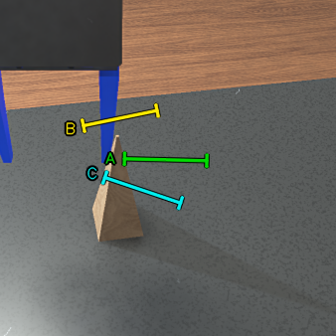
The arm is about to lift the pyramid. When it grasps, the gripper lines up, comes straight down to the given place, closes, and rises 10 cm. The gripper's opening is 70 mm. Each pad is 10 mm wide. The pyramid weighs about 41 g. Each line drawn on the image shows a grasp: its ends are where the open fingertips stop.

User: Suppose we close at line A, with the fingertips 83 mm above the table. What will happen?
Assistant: A finger hits the pyramid on the way in.
